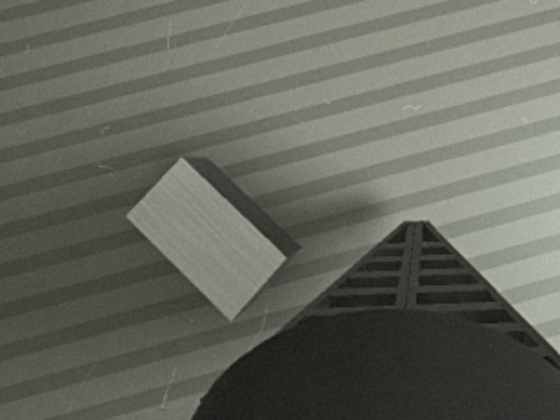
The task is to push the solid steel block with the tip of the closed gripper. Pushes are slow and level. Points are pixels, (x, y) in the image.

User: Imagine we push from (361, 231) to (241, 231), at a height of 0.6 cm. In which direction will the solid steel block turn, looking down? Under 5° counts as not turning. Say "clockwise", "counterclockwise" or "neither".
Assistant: clockwise
